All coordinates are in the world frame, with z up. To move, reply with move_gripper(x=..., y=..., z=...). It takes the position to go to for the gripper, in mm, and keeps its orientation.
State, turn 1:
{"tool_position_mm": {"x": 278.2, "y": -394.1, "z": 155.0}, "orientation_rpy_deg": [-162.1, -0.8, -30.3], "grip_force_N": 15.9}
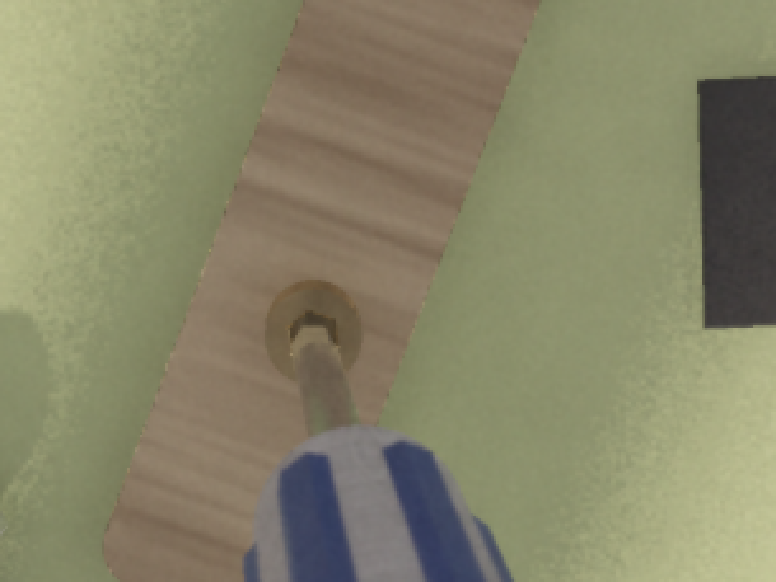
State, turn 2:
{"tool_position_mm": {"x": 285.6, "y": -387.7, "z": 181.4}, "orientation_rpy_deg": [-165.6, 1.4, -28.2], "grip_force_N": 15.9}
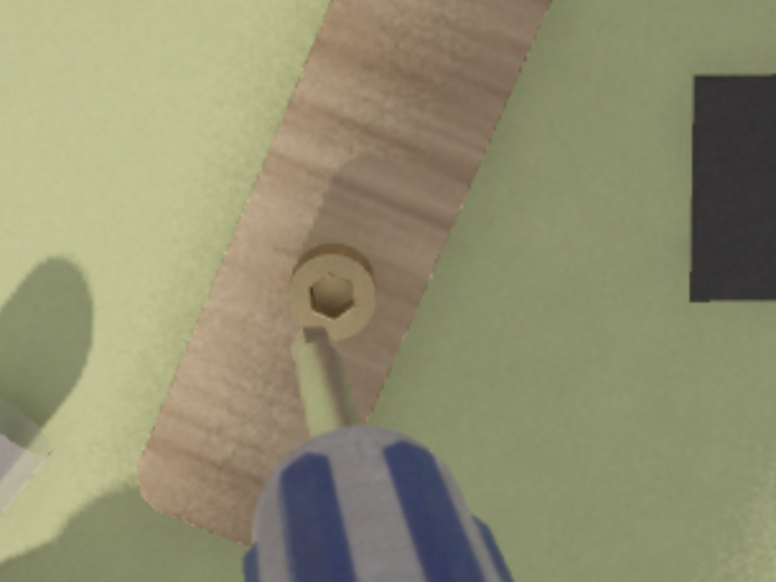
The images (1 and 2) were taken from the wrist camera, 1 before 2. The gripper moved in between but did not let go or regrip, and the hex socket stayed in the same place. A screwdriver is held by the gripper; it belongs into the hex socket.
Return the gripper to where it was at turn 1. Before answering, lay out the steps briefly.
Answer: Now at {"x": 285.6, "y": -387.7, "z": 181.4}
Move by {"x": -7.4, "y": -6.4, "z": -26.4}
x: 285.6 - 7.4 = 278.2
y: -387.7 - 6.4 = -394.1
z: 181.4 - 26.4 = 155.0
Answer: move_gripper(x=278.2, y=-394.1, z=155.0)
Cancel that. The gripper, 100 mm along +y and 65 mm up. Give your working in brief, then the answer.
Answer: Now at {"x": 285.6, "y": -387.7, "z": 181.4}
Move by {"x": 0.0, "y": 100.0, "z": 65.0}
x: 285.6 + 0.0 = 285.6
y: -387.7 + 100.0 = -287.7
z: 181.4 + 65.0 = 246.4
Answer: move_gripper(x=285.6, y=-287.7, z=246.4)
